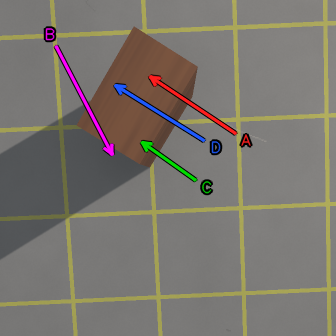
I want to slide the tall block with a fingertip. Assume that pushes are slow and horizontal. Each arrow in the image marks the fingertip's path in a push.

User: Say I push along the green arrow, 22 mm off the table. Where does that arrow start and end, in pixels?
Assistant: From (195, 179) to (142, 142)

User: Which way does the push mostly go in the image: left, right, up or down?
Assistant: left

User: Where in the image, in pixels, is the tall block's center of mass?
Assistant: (143, 108)

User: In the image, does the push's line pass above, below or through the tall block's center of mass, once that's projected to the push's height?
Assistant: Below it

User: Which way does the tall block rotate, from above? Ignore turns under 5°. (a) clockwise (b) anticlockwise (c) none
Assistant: a
